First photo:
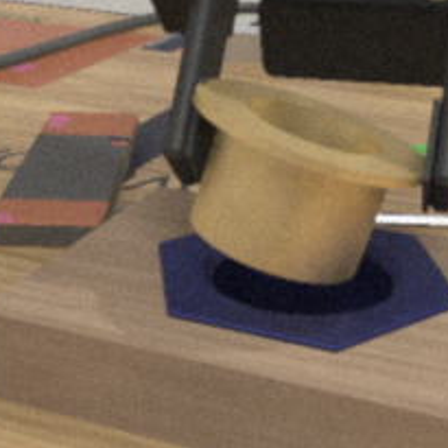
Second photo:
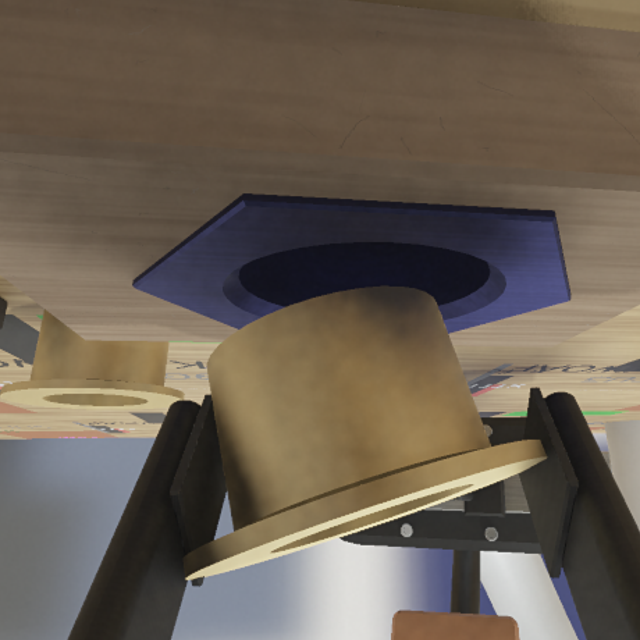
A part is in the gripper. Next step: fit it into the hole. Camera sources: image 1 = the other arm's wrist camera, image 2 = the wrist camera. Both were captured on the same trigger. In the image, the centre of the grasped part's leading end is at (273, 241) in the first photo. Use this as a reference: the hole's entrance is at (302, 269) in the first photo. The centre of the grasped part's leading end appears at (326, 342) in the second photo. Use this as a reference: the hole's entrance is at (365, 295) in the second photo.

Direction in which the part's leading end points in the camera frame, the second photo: [-0.29, -0.84, 0.46]
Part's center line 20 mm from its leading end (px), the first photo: (308, 144)
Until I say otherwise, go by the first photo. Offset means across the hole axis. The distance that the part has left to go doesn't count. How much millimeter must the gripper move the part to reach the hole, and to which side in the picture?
6 mm to the right
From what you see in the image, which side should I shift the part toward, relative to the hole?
The right
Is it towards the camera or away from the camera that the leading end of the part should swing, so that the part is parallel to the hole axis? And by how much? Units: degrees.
Away, 3°
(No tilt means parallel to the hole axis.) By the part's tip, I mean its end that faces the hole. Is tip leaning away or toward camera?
toward
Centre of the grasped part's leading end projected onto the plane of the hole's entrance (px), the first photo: (272, 271)
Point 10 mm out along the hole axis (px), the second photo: (366, 365)
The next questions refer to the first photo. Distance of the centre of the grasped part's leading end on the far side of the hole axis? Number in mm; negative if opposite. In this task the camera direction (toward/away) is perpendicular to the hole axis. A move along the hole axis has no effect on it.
-1
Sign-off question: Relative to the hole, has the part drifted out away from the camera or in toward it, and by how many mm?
In toward the camera, 1 mm
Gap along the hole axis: 6 mm
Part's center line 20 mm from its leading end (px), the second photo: (366, 487)
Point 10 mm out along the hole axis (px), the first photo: (305, 222)
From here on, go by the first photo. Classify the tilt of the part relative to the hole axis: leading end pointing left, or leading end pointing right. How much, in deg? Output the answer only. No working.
Left, 16°
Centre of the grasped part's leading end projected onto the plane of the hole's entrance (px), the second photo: (327, 300)
